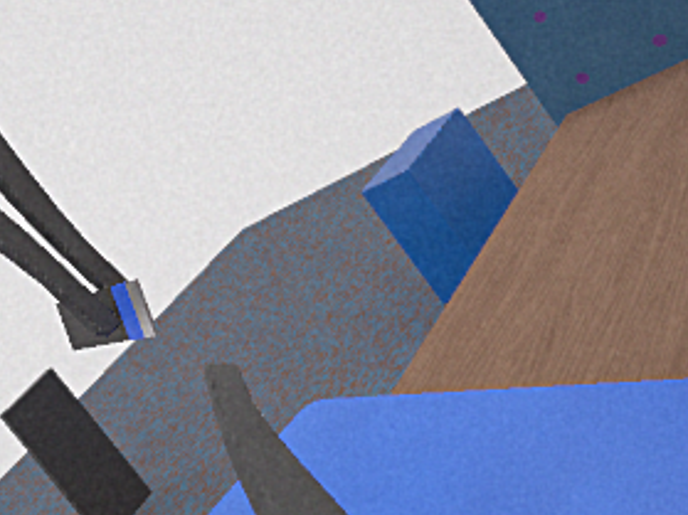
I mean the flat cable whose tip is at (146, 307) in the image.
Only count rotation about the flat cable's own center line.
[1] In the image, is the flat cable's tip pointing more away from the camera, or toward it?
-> Toward
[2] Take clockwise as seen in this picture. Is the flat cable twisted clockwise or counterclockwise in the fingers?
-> Clockwise
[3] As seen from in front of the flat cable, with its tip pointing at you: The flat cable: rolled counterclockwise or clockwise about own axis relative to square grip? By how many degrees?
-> Clockwise, 18 degrees
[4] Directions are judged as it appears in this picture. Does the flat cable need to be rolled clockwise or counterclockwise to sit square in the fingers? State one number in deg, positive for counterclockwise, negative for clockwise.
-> 18
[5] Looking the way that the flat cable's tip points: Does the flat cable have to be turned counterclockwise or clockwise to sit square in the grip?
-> Clockwise
